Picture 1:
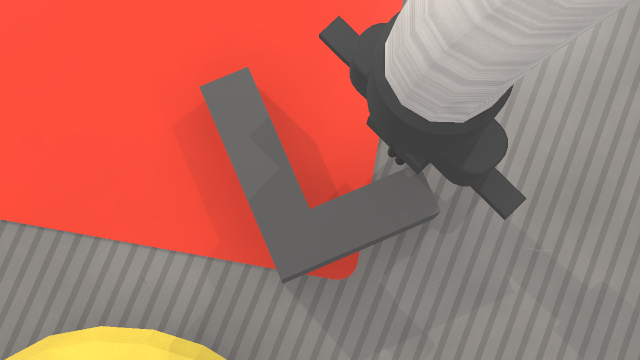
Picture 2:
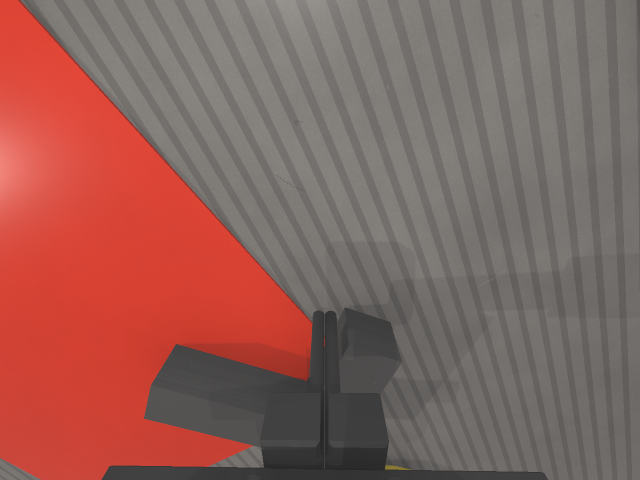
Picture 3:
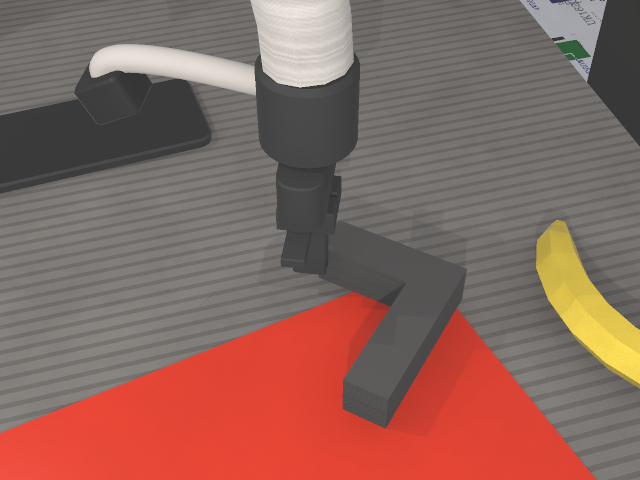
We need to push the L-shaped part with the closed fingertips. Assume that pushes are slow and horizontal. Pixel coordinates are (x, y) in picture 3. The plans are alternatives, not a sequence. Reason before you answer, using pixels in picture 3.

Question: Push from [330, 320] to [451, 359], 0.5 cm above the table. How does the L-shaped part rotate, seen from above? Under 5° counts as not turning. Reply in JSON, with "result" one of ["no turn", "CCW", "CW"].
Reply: Center of mass: [393, 309]
Looking along the push, its line passes 1.4 cm right of the center of mass.
Pushing on the right turns it counterclockwise.
Answer: {"result": "CCW"}

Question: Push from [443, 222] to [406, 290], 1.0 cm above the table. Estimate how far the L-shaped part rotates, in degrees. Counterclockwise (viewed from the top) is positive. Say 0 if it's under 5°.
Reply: Center of mass: [393, 309]
The line of the push goes through the center of mass.
That leaves almost no lever to turn it.
Answer: 0

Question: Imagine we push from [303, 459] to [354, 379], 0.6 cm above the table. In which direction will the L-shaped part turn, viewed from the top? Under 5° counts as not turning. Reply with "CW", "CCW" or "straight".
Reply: Center of mass: [393, 309]
Looking along the push, its line passes 0.1 cm right of the center of mass.
That leaves almost no lever to turn it.
Answer: straight

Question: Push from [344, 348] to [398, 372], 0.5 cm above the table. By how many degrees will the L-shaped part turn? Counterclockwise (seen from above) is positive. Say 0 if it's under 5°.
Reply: Center of mass: [393, 309]
Looking along the push, its line passes 3.2 cm right of the center of mass.
Pushing on the right turns it counterclockwise.
Answer: 24

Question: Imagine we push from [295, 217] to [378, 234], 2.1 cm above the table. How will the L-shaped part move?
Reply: Center of mass: [393, 309]
Looking along the push, its line passes 4.9 cm left of the center of mass.
Pushing on the left turns it clockwise.
Answer: It slides, and turns clockwise by about 20° (seen from above).
